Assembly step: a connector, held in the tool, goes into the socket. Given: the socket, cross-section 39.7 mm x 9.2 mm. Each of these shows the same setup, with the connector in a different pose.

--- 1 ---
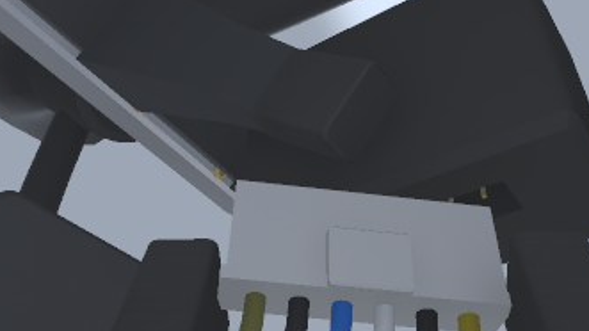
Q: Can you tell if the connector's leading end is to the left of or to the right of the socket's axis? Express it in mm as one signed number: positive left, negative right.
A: 8

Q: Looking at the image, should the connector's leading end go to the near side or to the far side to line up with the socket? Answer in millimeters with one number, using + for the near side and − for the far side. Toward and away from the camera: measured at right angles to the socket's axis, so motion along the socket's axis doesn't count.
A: -16

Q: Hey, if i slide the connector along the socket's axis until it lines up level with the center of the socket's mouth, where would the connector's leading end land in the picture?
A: (358, 175)

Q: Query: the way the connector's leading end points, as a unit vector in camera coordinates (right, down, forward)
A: [0.03, -0.71, 0.70]

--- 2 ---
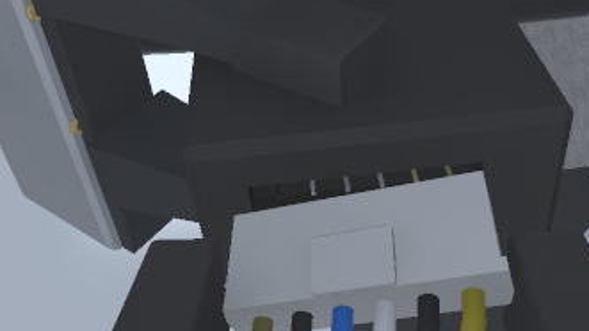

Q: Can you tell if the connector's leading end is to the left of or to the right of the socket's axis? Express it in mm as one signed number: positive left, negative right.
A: 1

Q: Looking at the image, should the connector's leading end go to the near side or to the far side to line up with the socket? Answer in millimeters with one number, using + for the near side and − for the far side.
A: -6

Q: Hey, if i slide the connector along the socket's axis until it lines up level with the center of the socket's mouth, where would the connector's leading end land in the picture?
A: (353, 171)

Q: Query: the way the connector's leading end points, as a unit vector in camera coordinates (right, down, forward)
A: [0.03, -0.71, 0.70]
